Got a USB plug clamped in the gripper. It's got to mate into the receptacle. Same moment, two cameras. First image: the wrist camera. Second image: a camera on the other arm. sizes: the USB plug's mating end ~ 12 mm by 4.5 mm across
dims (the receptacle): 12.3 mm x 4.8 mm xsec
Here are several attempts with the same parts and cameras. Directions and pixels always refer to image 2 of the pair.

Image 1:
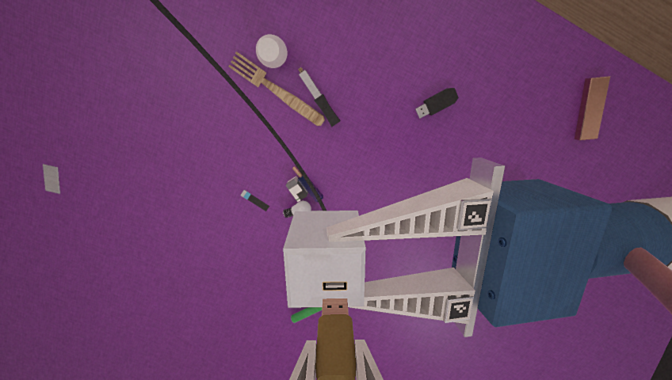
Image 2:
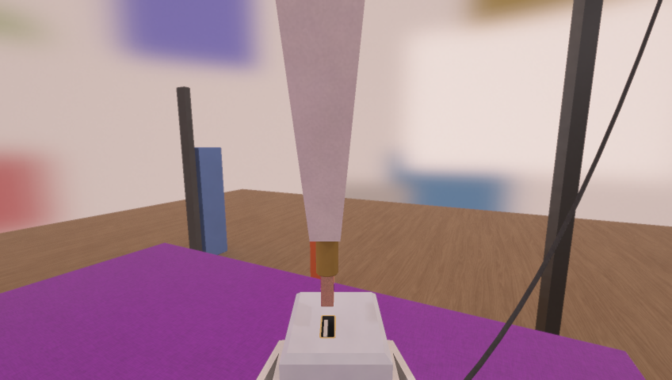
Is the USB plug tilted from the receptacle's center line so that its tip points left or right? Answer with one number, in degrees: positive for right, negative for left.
0

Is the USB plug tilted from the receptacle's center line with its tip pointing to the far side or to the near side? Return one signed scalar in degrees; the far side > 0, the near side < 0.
0

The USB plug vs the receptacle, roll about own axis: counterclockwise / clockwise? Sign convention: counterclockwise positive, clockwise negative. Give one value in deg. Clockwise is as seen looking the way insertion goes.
0

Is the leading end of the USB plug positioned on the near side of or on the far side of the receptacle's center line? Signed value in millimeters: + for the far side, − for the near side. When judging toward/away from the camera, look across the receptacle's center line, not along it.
0.0

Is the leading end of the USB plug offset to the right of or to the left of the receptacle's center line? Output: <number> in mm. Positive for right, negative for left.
0.0
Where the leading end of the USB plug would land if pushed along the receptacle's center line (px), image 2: x=327, y=326

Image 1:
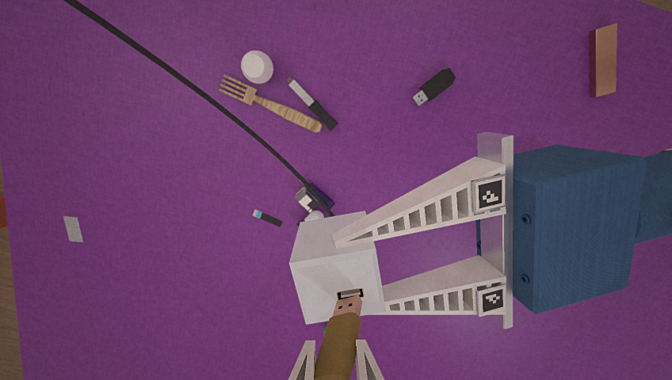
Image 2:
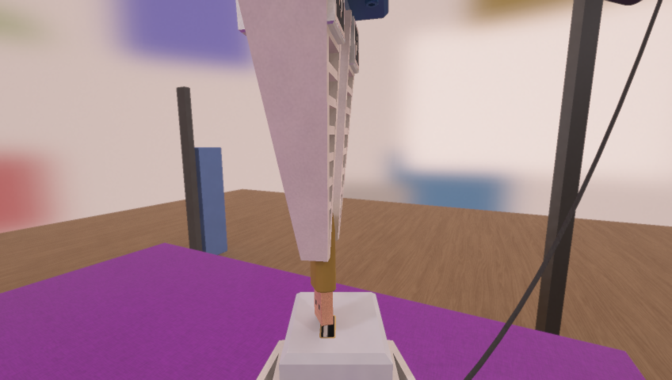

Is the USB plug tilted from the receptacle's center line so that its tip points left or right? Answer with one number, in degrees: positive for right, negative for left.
1

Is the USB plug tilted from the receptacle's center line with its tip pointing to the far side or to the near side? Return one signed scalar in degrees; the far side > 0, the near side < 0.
-13

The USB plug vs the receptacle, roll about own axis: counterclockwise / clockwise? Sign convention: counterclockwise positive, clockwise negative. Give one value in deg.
17

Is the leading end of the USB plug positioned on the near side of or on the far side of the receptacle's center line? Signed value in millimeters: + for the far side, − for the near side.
0.9

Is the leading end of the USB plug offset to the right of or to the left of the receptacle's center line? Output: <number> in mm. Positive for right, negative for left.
-1.7
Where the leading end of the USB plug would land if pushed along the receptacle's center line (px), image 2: x=323, y=324
